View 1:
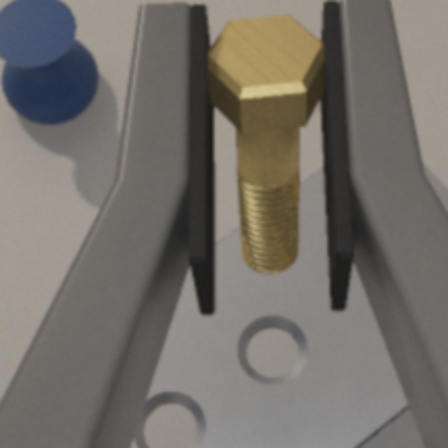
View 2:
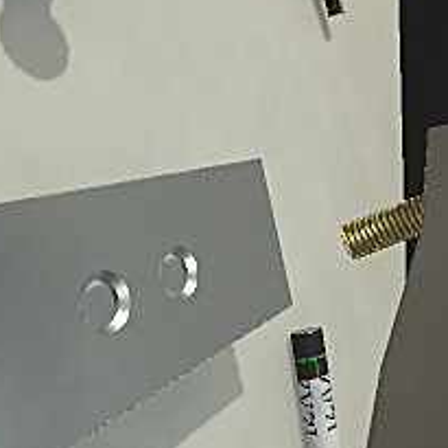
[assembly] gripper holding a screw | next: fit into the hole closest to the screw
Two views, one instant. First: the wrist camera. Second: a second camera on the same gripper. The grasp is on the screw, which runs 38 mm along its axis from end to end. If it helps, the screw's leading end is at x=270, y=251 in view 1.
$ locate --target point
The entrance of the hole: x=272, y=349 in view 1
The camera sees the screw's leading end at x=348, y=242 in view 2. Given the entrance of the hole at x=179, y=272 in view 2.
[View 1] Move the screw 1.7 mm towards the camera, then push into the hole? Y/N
No. Tilt the screw's back end 14.5° towards the camera, pivoting on its tip. Then make that move, and slide it straight in.
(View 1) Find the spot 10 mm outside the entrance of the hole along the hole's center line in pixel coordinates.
x=272, y=331
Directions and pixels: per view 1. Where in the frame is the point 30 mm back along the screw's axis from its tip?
x=266, y=98
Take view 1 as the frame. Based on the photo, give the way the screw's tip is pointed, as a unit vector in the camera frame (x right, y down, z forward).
[0.01, 0.67, 0.74]
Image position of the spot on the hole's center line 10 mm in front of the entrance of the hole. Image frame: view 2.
x=219, y=267
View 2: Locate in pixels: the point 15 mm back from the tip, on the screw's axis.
x=416, y=216
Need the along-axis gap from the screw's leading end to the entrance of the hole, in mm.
39.6 mm
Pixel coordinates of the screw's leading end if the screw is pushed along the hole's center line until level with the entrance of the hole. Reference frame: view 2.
x=180, y=265
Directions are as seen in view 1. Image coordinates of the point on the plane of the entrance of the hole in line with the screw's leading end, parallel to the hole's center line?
x=272, y=339
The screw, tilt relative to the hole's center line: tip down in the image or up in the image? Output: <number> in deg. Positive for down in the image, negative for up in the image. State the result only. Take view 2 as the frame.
12.8
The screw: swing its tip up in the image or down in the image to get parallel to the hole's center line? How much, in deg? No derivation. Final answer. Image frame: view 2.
up, 12.8°
